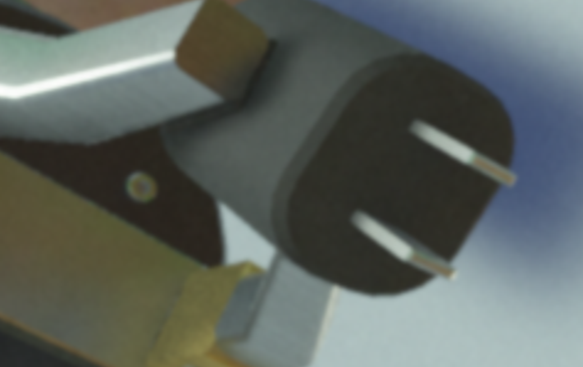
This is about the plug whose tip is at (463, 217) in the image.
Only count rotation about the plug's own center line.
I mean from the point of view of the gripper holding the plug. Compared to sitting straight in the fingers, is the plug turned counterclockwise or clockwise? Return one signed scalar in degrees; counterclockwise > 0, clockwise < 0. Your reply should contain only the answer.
-8
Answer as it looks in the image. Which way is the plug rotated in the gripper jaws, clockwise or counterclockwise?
counterclockwise
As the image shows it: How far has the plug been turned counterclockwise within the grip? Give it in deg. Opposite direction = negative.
+8
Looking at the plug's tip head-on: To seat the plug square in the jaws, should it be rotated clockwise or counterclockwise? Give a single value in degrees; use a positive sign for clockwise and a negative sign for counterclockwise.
+8
